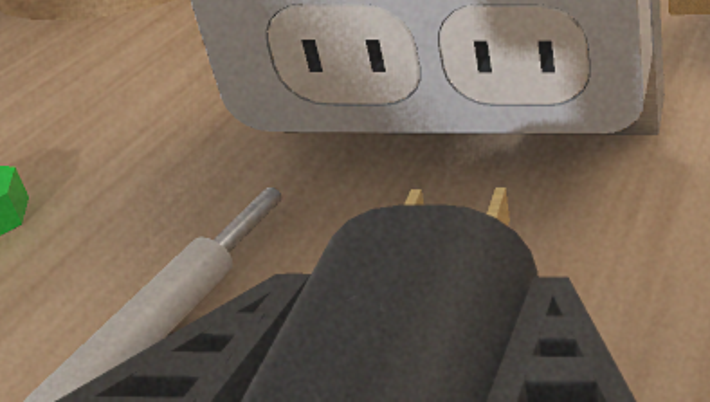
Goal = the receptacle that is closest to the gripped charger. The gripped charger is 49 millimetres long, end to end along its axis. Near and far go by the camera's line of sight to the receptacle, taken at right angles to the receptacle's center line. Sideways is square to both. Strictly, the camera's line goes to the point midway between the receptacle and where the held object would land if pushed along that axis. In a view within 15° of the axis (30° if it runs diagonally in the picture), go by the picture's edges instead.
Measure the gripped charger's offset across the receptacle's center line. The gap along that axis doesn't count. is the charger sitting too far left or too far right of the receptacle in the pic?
too far right
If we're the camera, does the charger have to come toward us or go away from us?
away from us
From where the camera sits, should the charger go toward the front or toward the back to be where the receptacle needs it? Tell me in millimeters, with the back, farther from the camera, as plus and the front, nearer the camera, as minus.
+2 mm
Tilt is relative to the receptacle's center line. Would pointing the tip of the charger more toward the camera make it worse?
No
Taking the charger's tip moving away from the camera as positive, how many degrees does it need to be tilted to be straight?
-3.2°
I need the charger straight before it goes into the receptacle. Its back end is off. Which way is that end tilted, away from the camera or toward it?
Toward the camera.
